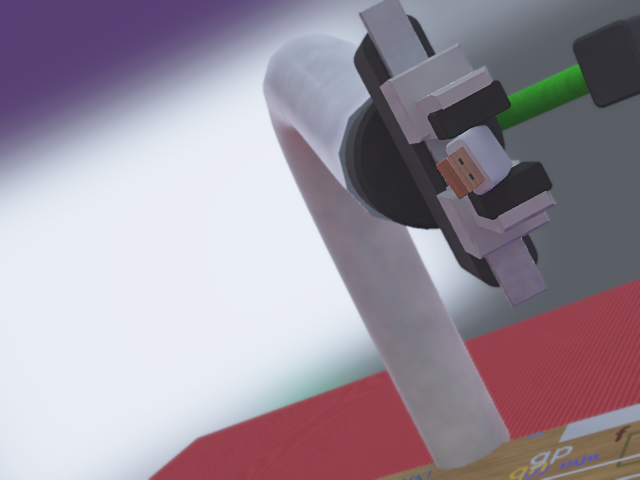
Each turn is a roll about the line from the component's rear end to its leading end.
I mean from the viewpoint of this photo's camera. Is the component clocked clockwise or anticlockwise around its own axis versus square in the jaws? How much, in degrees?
8 deg anticlockwise
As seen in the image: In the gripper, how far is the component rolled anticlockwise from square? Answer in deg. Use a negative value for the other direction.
8
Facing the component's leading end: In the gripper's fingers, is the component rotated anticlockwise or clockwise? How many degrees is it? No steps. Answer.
8 deg anticlockwise
